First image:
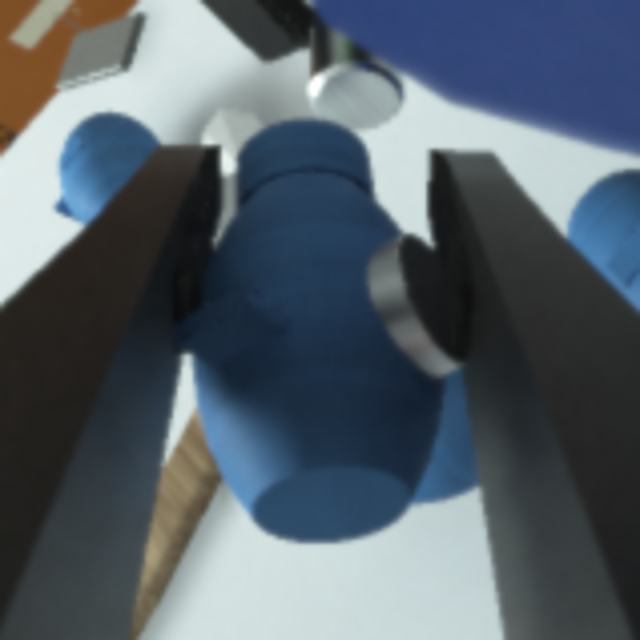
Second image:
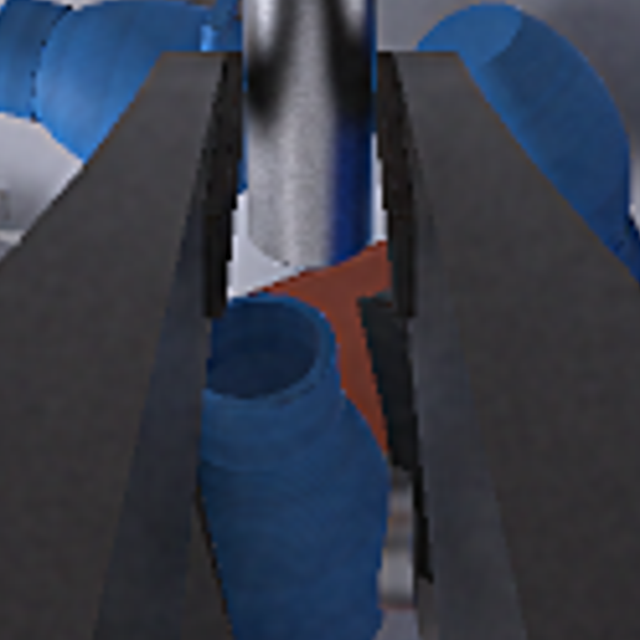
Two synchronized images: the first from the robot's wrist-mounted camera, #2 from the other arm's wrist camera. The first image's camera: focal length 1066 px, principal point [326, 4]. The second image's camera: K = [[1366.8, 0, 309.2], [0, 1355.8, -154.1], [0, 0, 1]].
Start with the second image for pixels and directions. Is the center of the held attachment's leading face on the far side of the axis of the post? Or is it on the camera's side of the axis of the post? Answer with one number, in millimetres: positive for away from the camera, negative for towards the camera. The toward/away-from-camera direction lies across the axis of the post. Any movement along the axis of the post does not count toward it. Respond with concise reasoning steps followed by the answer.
The second image: leading end at [253, 347], post at [311, 235]
The first image: leading end at [302, 164], post at [356, 101]
Let g be the gap along the axis, d the offset away from the second image's camera, and s the offset to the right in the second image
s ≈ -6.1 mm
In the second image it looks 11.0 mm out along the axis: 0.82 g - 0.58 d - 0.01 s = 11.0
In the first image it looks 7.8 mm out along the axis: 0.7 g + 0.63 d - 0.34 s = 7.8
Solving: g = 11.1 mm, d = -3.2 mm
Answer: -3.2
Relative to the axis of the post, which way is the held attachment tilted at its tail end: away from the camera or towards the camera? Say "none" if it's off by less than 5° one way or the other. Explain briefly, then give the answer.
Leading end at [253, 347]
30 mm back along its center line: [280, 558]
If it were straight, that would be at [259, 571]
The difference has a component of 11.3 px away from the camera
At about 7.52 px/mm, that's 11.3 / 7.52 = 1.5 mm
Its tail end leans asin(1.5 / 30) = 3° that way, so its leading end points towards the camera
Answer: none
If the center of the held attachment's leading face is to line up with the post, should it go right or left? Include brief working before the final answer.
Leading end at [253, 347], post at [311, 235]
Gap along the axis ≈ 11.2 mm
Pushed straight on, it lands at [251, 255]
Its miss has a component of 60.5 px left
Scale that way ≈ 9.98 px/mm
Offset = 60.5 / 9.98 = 6.1 mm
Answer: right
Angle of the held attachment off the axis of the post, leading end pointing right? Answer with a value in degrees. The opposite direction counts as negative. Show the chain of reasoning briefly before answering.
Leading end at [253, 347]
30 mm back along its center line: [280, 558]
If it were straight, that would be at [259, 571]
The difference has a component of 21.3 px right
At about 9.13 px/mm, that's 21.3 / 9.13 = 2.3 mm
Its tail end leans asin(2.3 / 30) = 4° that way, so its leading end points left
Answer: -4
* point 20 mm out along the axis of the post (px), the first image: [358, 219]
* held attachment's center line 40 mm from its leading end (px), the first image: [328, 476]
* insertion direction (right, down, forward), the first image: [0.01, -0.63, 0.78]
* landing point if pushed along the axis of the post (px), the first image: [304, 102]
